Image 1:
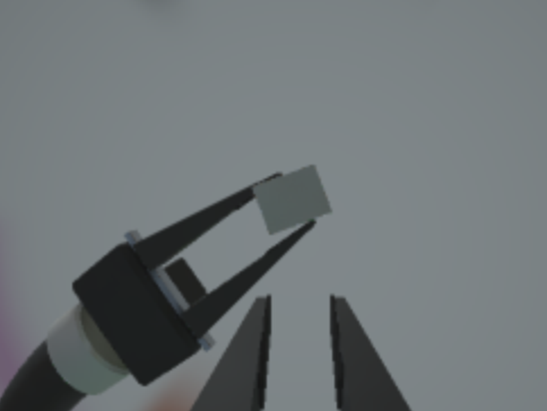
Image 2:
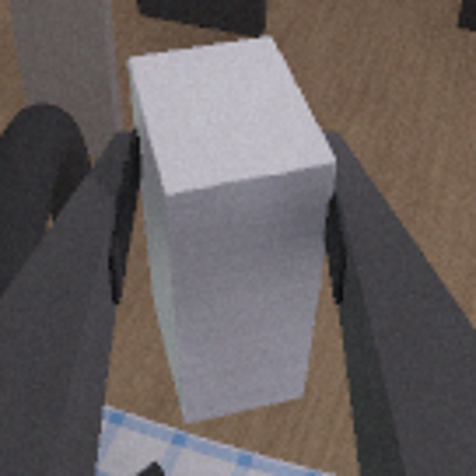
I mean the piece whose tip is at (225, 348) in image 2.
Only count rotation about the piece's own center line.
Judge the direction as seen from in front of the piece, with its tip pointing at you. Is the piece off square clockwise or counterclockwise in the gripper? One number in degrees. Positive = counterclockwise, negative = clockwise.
-14.6

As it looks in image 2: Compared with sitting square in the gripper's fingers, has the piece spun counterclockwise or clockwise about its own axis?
Counterclockwise
